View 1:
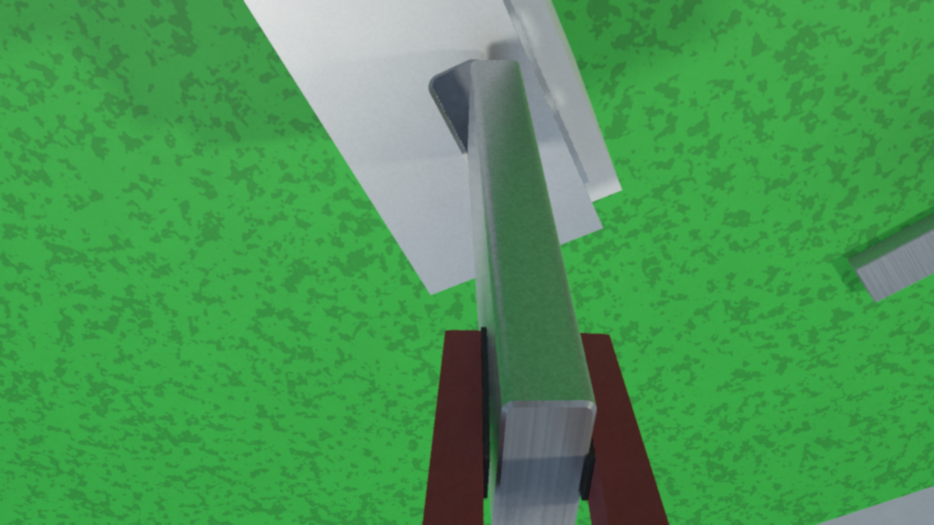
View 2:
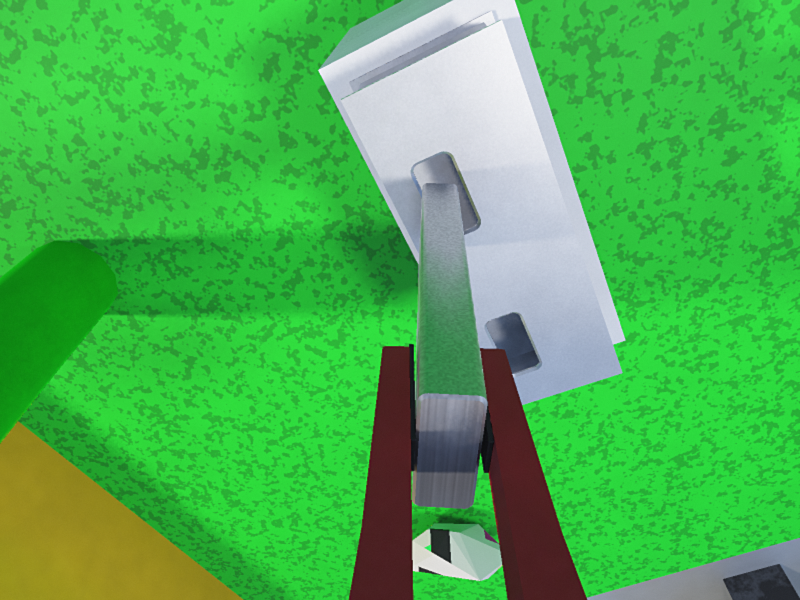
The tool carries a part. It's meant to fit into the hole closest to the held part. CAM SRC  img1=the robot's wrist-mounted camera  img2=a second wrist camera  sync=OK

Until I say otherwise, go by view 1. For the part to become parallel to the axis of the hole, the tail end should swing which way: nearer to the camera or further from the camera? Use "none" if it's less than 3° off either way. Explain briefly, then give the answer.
If it were straight, the part would be seen about 24° from end-on
It's seen about 26° from end-on
Its tail end leans 26 - 24 = 2° further from the camera, so its tip points nearer to the camera
=> none
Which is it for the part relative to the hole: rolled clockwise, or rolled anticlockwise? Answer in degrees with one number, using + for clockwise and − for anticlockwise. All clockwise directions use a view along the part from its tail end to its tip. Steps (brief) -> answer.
Across its tip, its midline runs from [471, 113] to [514, 113]
Matched to the hole, that would run from [473, 122] to [512, 104]
So it's rolled about 27° clockwise
=> 27
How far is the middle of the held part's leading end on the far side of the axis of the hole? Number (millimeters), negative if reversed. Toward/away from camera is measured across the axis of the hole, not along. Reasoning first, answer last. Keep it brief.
View 1: tip at [492, 113], hole at [478, 121]
View 2: tip at [437, 221], hole at [446, 197]
Let g be the gap along the axis, d the offset away from view 1's camera, and s the offset to the right in view 1
s ≈ 3.6 mm
In view 1 it looks -1.6 mm out along the axis: 0.42 g + 0.91 d - 0.02 s = -1.6
In view 2 it looks 7.5 mm out along the axis: 0.38 g - 0.92 d - 0.07 s = 7.5
Solving: g = 7.7 mm, d = -5.2 mm
=> -5.2
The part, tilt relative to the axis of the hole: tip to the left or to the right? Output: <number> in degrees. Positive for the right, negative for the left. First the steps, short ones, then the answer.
Tip at [492, 113]
50 mm back along its center line: [508, 231]
If it were straight, that would be at [503, 224]
The difference has a component of 4.5 px to the right
At about 5.34 px/mm, that's 4.5 / 5.34 = 0.8 mm
Its tail end leans asin(0.8 / 50) = 1° that way, so its tip points to the left
=> -1
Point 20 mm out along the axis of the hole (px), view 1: [480, 157]
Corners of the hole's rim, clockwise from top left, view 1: [428, 82], [478, 59], [526, 157], [478, 177]
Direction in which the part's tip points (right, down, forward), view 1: [-0.03, -0.60, 0.80]
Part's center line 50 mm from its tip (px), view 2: [440, 296]
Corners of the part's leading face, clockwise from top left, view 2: [424, 183], [456, 185], [450, 257], [420, 255]
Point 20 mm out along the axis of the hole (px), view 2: [449, 222]
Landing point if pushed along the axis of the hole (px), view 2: [436, 212]
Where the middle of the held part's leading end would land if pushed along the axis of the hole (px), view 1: [491, 100]
